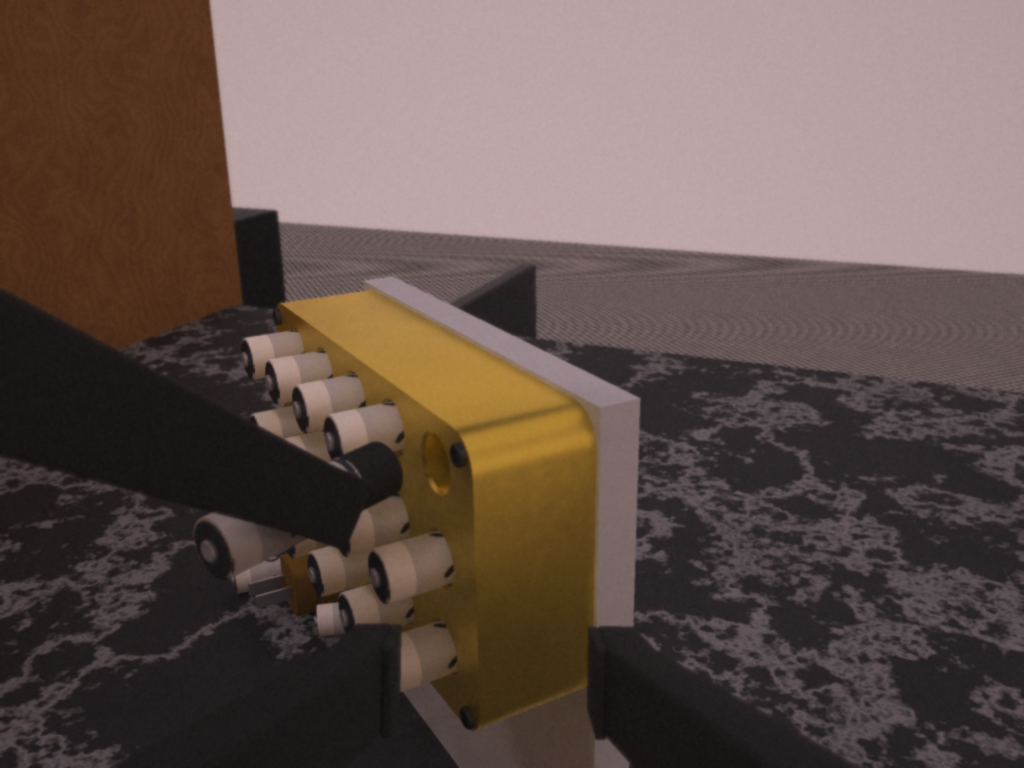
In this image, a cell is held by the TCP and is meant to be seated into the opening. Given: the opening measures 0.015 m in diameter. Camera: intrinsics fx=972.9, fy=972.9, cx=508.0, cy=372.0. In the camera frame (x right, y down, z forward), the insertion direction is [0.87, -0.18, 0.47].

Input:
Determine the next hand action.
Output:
Tilt the cell's rear end 10° up in the image and 19° away from the camera, pivoting on its tip. Shift the cell 0.002 m down in the image and 0.003 m toward the camera. Then guide it straight in.
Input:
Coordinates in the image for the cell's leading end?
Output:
[383, 468]
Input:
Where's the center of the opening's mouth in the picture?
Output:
[435, 463]
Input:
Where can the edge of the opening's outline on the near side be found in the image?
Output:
[446, 460]
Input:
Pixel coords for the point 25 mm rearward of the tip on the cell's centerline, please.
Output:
[304, 505]
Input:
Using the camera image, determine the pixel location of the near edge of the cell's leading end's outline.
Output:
[400, 462]
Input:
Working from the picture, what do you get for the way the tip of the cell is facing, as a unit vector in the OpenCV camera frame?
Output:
[0.63, -0.27, 0.73]
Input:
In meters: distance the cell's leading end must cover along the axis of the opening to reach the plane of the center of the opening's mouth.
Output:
0.012 m
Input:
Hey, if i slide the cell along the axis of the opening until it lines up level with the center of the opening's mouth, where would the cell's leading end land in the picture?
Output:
[429, 457]
